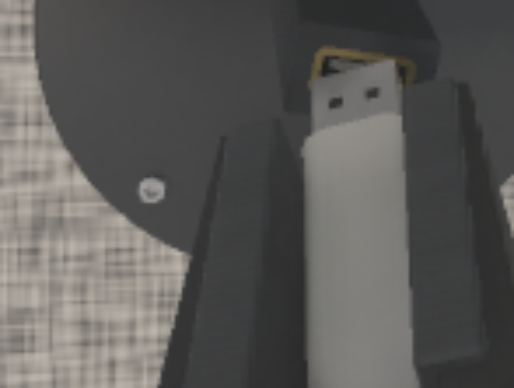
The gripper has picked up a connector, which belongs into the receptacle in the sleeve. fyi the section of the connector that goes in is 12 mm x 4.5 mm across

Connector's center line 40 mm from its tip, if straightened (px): [404, 244]
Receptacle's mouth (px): [362, 76]
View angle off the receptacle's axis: 25.2 deg
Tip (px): [355, 79]
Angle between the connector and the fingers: 6.2 deg
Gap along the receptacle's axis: 2 mm
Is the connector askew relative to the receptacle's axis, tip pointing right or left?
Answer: Right
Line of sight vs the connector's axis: 43.3 deg
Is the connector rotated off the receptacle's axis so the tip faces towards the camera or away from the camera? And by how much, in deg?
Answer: Towards, 17.3 deg
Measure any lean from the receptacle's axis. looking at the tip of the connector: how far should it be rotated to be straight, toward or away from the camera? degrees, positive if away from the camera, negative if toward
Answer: +17.3°
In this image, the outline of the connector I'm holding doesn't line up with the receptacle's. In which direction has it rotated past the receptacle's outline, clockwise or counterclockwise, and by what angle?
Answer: Counterclockwise, 29.0°.
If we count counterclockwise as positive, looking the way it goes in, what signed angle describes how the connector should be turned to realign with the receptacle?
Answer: -29.0°
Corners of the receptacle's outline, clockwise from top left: [323, 54], [408, 66], [401, 98], [317, 87]
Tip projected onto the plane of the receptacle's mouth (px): [354, 74]
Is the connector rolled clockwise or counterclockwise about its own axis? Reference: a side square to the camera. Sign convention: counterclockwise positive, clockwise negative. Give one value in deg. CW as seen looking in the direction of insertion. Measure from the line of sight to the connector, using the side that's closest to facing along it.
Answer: 12.2
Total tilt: 19.2 deg
